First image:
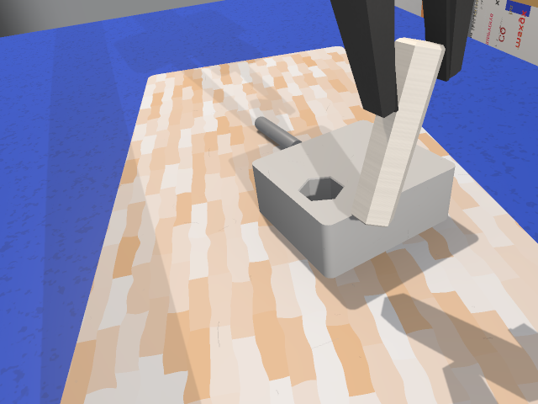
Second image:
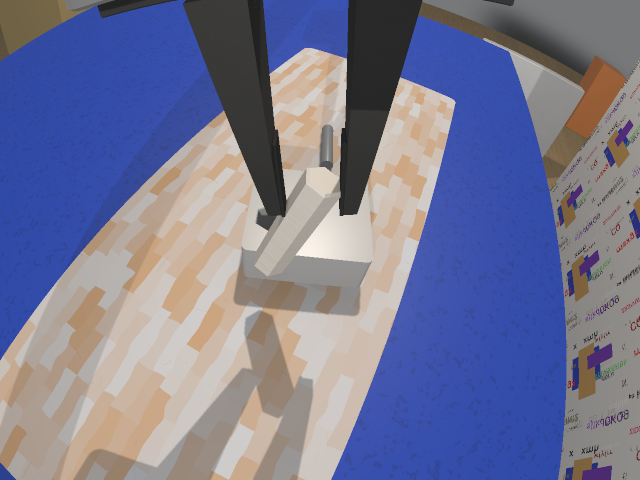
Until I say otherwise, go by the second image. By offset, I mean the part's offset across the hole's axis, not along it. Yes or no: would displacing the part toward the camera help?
No
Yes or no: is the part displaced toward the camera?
Yes
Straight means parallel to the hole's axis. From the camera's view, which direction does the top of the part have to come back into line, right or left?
Left
